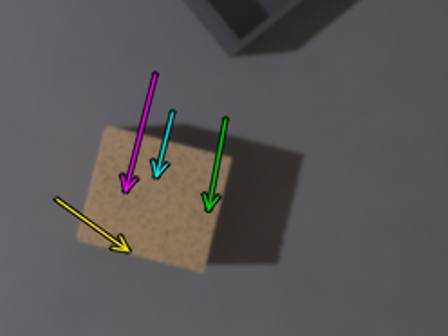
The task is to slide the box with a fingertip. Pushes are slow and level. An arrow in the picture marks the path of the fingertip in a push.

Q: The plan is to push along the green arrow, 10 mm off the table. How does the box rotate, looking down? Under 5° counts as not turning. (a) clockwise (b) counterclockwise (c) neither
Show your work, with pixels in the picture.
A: The push goes from (225, 119) to (208, 209).
In the picture, it goes mostly down.
The center of mass is at (151, 197).
The push's line passes right of the center of mass.
Pushing down, right of the center of mass, turns it clockwise.
Answer: a
